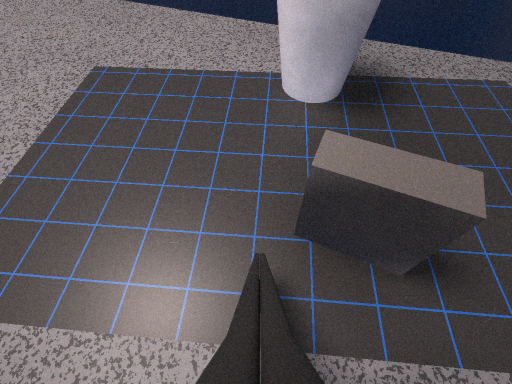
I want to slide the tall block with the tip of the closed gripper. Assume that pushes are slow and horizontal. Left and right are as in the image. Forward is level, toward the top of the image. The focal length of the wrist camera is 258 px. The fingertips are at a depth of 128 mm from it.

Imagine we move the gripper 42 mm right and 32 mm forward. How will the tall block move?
It slides, and turns clockwise by about 25° (seen from above).

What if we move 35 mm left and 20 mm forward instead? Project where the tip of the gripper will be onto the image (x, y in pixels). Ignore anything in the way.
(194, 229)
